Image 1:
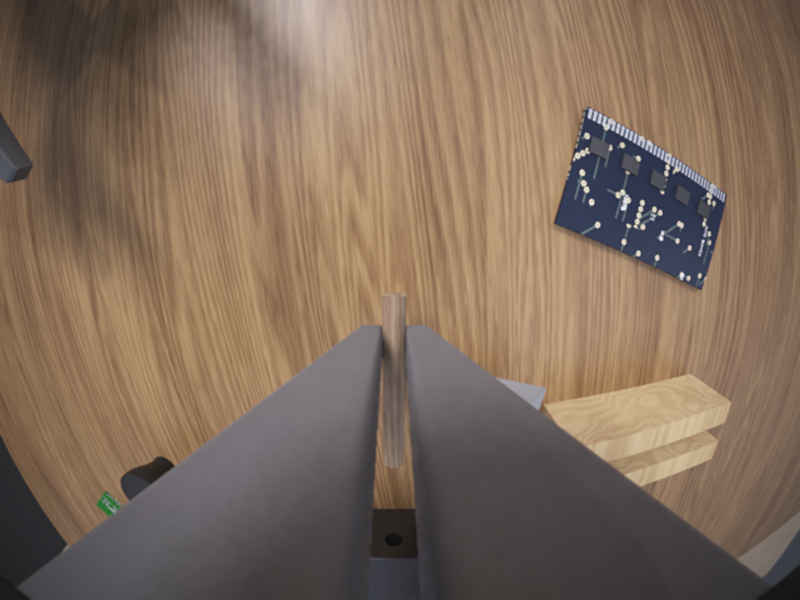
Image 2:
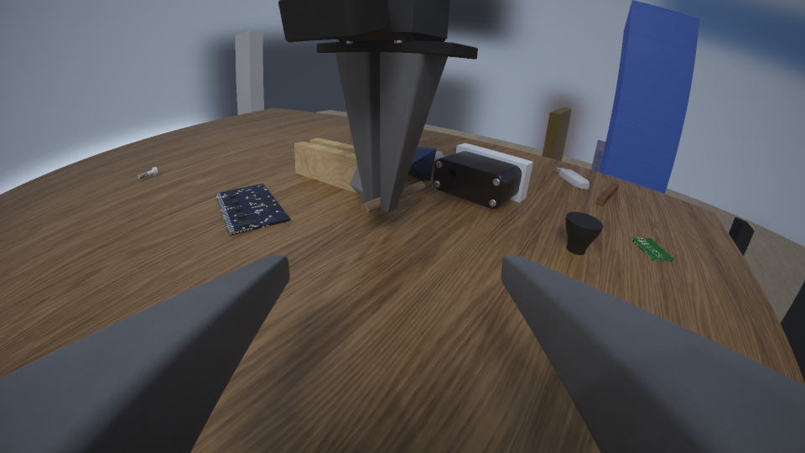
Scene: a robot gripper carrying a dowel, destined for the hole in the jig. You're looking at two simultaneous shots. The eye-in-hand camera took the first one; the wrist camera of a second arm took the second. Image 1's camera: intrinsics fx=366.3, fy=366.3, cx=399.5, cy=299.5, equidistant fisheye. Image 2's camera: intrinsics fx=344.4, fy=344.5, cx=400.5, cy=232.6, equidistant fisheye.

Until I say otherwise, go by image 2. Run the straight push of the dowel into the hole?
Yes. It's lined up and straight, so guide it straight in.
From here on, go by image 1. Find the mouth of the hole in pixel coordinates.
(393, 539)
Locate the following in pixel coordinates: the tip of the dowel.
(393, 461)
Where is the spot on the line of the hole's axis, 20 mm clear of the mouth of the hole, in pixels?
(393, 506)
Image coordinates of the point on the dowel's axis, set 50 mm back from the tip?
(394, 312)
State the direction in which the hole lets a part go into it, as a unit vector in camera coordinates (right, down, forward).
[-0.01, 0.97, 0.25]
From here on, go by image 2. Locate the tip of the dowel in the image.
(421, 185)
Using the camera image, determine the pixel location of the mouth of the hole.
(452, 173)
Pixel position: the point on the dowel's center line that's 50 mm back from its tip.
(370, 205)
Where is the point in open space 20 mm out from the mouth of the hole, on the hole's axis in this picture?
(438, 179)
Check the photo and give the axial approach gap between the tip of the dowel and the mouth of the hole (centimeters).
4.2 cm
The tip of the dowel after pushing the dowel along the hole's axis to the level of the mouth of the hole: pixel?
(452, 173)
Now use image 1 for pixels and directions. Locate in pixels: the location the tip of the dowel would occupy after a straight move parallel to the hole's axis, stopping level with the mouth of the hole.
(393, 540)
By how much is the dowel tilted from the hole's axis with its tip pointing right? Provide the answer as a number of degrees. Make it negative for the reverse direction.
0
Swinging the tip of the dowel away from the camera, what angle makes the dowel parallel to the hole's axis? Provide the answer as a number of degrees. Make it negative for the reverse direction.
0
